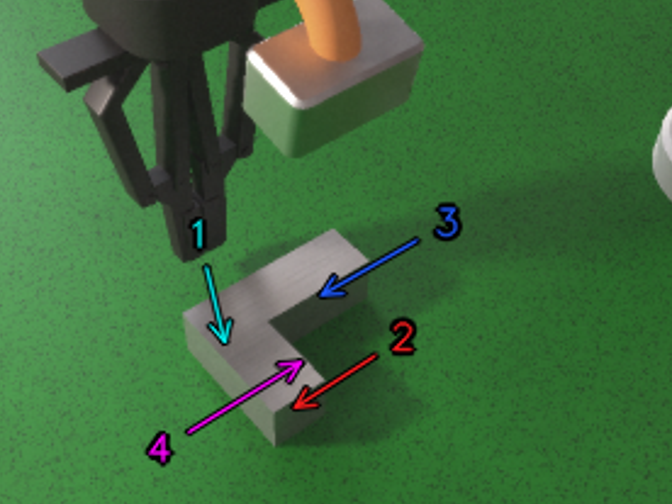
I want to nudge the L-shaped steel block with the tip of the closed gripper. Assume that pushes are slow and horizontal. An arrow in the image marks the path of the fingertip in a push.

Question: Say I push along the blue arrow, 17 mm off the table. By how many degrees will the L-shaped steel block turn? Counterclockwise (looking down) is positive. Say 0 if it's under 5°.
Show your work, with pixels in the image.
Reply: The push goes from (416, 240) to (322, 294).
In the image, it goes mostly left.
The center of mass is at (276, 329). Projected to the push's height, it's at (276, 320).
The push's line passes through the center of mass.
Pushing left, through the center of mass, slides it with almost no turn.
Answer: 0
